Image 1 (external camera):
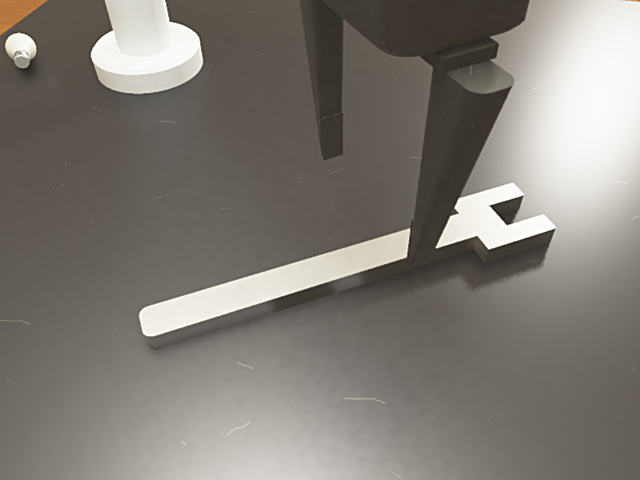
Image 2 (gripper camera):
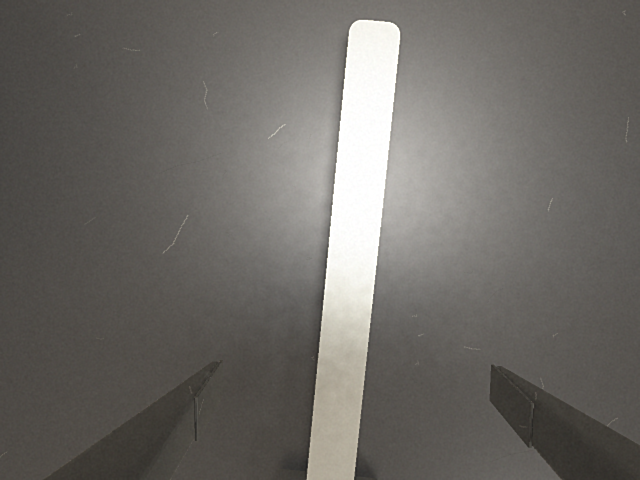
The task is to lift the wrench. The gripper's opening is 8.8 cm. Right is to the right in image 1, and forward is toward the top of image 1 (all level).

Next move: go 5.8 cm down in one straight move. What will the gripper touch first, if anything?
The table
